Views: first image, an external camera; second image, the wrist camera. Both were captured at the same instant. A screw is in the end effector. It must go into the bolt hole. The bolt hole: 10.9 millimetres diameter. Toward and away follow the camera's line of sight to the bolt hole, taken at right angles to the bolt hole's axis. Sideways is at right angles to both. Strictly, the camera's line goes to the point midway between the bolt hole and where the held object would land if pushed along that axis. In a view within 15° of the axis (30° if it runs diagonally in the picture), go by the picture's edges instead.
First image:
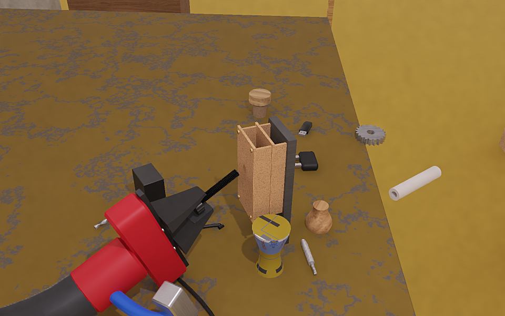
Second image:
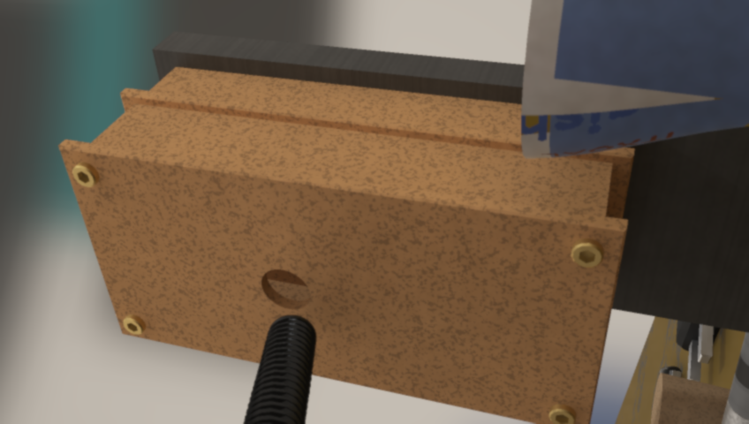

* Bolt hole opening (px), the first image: (244, 168)
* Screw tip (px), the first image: (236, 172)
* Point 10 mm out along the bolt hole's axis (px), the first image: (236, 170)
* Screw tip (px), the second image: (292, 335)
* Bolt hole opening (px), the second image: (285, 289)
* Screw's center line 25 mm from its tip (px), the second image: (277, 409)
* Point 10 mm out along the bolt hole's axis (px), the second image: (265, 323)
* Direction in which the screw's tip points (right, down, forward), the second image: [0.00, -0.34, 0.94]
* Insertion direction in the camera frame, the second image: [0.30, -0.58, 0.75]
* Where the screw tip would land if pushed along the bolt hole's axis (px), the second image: (308, 305)
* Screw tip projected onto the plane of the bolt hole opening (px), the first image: (243, 170)
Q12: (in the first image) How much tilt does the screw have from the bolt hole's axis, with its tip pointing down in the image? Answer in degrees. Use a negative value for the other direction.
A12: -25
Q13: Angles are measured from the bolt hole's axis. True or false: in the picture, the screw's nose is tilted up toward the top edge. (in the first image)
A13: True
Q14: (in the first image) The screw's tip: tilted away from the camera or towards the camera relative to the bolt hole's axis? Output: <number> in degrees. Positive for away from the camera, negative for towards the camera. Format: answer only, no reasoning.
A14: 3
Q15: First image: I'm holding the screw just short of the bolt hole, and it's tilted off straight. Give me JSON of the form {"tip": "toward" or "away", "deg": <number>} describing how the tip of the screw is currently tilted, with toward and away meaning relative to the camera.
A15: {"tip": "away", "deg": 3}
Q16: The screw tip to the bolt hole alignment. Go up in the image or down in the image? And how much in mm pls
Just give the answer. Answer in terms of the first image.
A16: Up, 1.8 mm
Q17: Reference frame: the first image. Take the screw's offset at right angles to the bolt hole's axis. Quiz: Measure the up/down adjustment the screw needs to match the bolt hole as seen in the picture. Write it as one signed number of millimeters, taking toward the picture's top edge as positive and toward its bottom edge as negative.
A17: +1.8 mm
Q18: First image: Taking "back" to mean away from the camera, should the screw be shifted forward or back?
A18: forward
